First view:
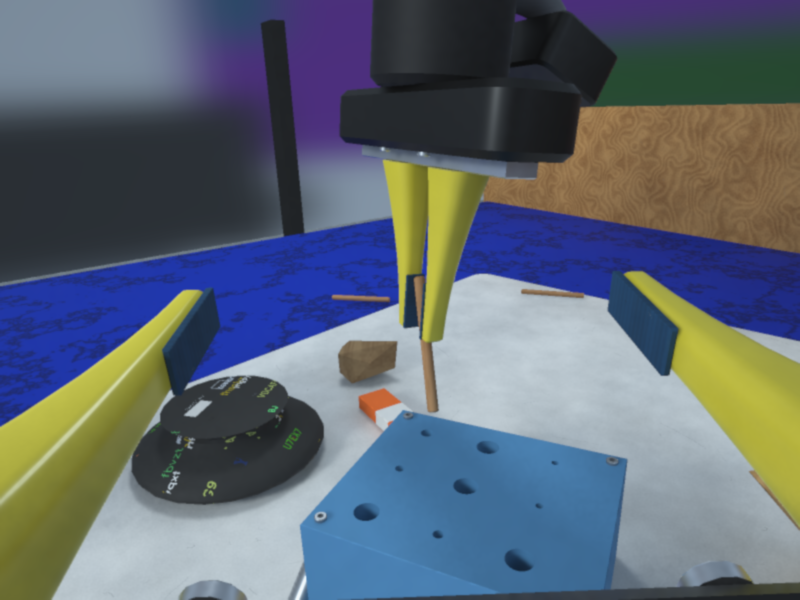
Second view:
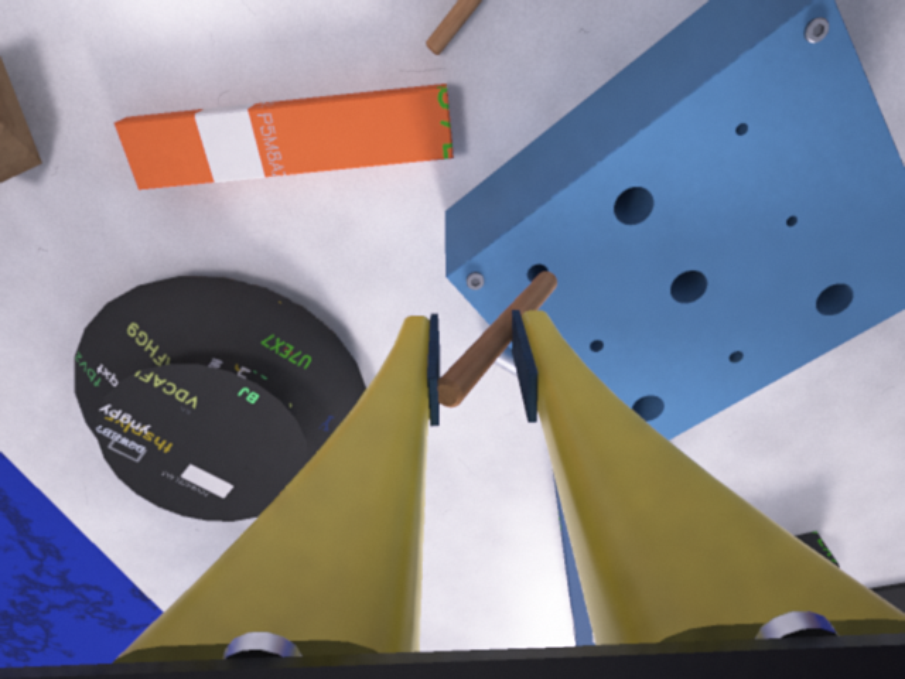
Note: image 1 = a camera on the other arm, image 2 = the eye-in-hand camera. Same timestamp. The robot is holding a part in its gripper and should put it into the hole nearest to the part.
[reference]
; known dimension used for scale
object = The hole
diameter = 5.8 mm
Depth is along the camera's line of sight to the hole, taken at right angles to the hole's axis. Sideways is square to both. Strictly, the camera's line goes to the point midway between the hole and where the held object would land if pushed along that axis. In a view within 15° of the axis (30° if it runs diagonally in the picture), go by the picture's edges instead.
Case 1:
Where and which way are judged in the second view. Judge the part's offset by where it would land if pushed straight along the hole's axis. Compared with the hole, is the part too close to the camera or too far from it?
Too close
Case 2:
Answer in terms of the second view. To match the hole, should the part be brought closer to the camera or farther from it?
Farther
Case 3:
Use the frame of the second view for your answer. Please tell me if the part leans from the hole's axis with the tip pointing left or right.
Right
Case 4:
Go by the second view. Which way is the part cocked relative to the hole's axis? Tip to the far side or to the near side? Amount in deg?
Far side, 16°
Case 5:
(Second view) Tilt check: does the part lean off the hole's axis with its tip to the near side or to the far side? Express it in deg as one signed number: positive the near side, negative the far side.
-16
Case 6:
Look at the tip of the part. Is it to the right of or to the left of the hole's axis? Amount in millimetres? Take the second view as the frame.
Right, 1.7 mm
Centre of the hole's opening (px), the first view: (427, 433)
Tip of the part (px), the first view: (433, 412)
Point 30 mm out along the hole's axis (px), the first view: (425, 373)
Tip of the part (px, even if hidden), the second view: (547, 280)
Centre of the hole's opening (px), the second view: (538, 274)
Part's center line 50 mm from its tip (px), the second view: (472, 365)
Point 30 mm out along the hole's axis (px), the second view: (557, 333)
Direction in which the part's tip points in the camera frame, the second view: [0.39, -0.37, 0.84]
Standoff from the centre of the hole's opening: 10.3 mm
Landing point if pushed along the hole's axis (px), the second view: (541, 263)
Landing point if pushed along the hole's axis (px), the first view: (433, 432)
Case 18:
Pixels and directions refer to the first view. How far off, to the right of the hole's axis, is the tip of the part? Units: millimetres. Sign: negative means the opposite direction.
3.0
